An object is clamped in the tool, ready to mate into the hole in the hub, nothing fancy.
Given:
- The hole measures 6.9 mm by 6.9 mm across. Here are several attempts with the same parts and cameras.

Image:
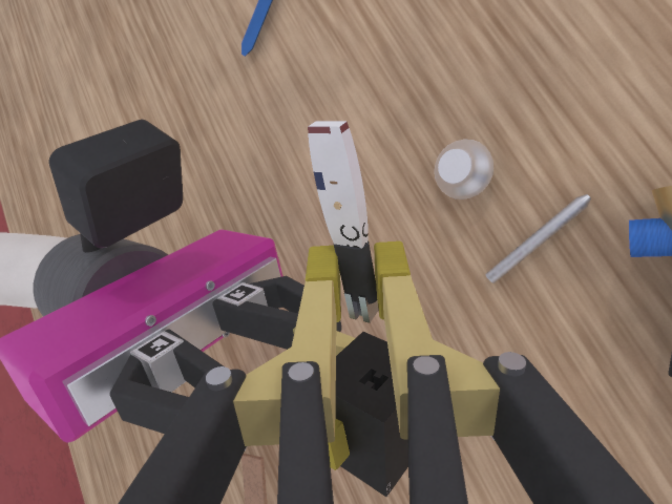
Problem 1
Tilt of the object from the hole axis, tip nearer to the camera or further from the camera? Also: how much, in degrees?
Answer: further, 3.8°

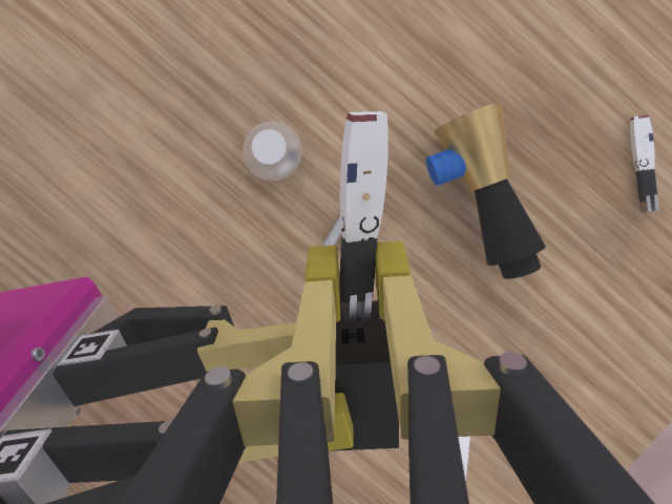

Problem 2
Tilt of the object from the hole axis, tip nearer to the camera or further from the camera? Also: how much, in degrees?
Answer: nearer, 2.2°

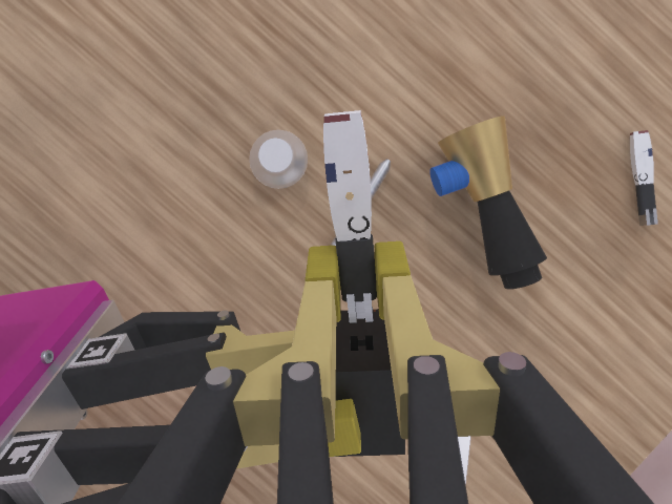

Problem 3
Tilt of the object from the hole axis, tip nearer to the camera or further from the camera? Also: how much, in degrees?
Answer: nearer, 2.2°

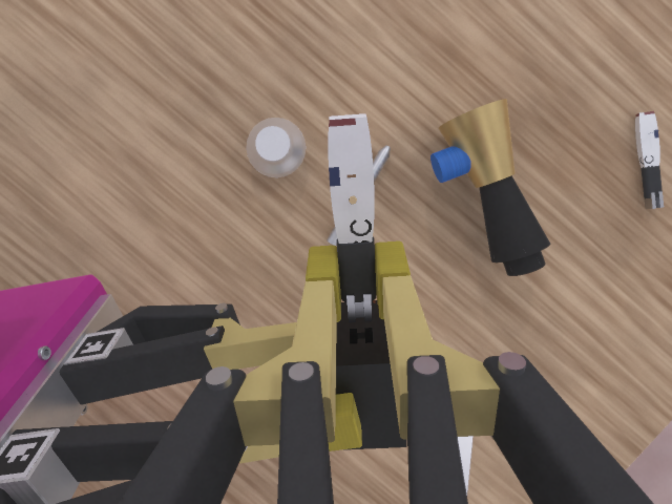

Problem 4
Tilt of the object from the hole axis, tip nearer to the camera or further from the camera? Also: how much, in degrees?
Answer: 0.0°

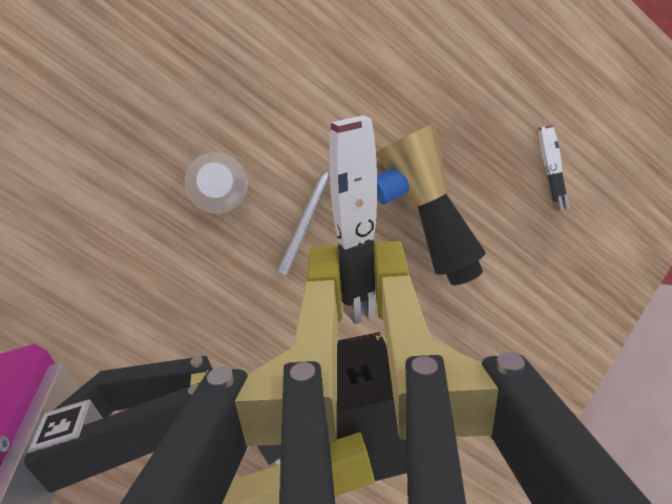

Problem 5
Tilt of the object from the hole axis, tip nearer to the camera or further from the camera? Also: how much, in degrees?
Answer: further, 3.2°

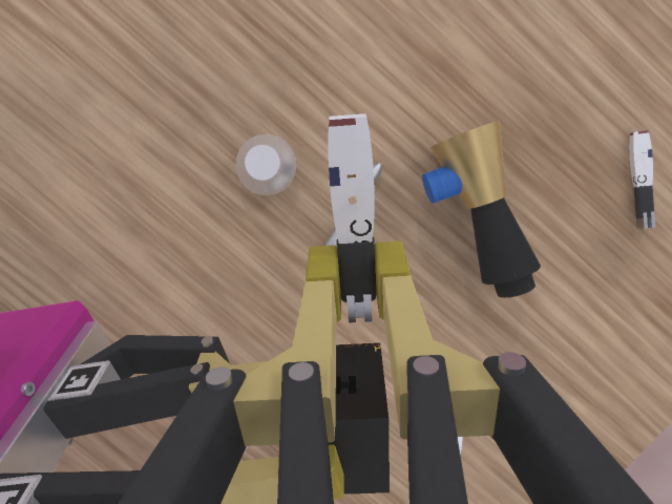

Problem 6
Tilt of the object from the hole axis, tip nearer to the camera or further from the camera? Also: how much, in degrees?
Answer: nearer, 1.7°

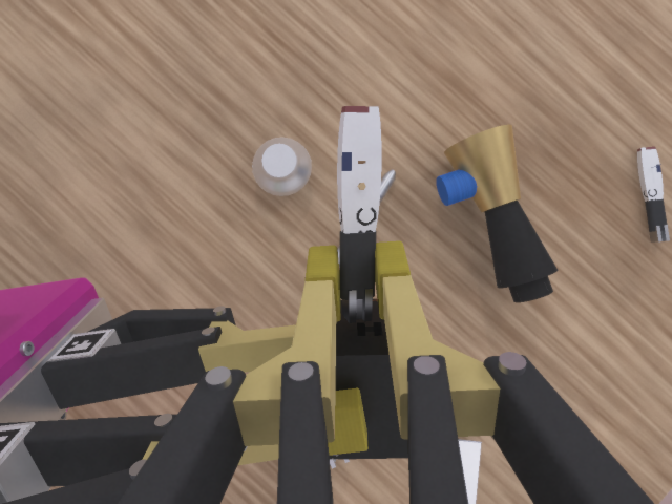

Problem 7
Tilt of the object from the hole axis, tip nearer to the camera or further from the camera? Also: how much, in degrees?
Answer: nearer, 8.3°
